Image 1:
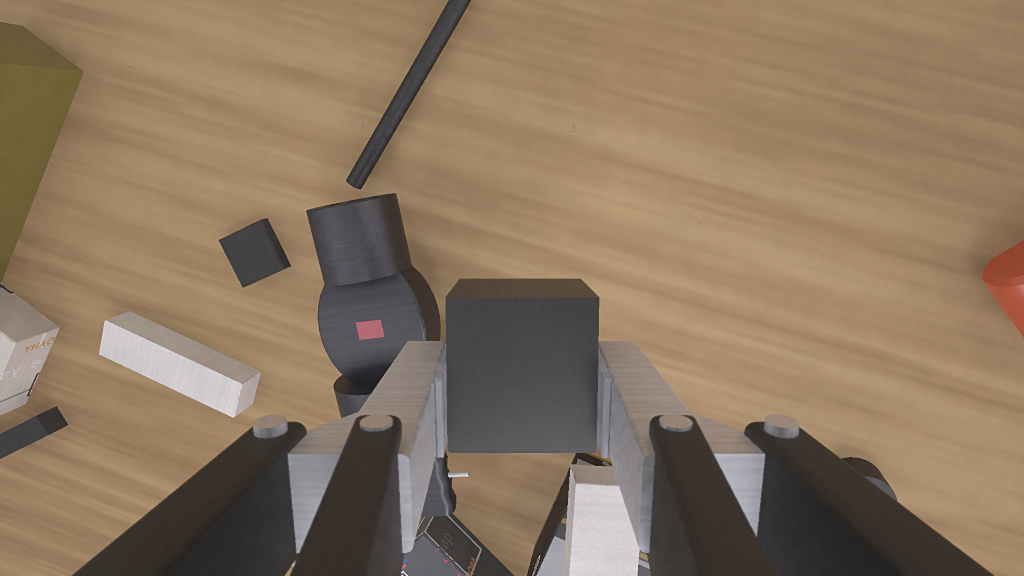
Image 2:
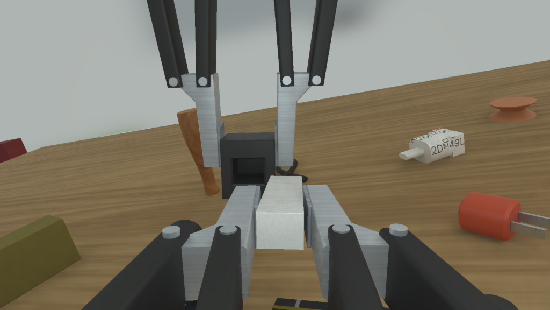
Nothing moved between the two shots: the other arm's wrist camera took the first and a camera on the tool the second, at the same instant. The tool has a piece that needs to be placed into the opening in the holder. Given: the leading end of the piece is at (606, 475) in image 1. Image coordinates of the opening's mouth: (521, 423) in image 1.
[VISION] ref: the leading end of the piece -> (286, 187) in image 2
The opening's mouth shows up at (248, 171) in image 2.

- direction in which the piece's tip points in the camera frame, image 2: [0.07, -0.13, 0.99]
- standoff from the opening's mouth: 14.3 mm
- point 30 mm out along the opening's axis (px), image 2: (242, 187)
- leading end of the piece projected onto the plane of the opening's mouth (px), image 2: (285, 180)
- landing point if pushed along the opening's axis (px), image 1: (607, 416)
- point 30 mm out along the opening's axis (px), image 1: (521, 549)
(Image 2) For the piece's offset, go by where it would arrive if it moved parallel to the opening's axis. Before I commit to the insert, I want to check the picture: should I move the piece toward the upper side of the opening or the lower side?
Move it toward the upper side in the picture.
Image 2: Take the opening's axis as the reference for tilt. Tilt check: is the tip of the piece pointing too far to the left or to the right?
right
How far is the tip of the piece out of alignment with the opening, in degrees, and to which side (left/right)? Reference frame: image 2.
4 degrees, right
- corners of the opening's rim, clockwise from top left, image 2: (232, 159), (263, 159), (263, 183), (233, 184)
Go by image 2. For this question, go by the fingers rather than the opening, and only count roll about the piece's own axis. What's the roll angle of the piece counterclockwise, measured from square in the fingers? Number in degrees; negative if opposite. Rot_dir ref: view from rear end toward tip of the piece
0
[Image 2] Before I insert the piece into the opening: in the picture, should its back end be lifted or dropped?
Dropped
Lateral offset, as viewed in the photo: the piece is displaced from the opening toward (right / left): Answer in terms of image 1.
Right
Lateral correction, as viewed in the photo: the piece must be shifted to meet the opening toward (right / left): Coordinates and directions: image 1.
Left
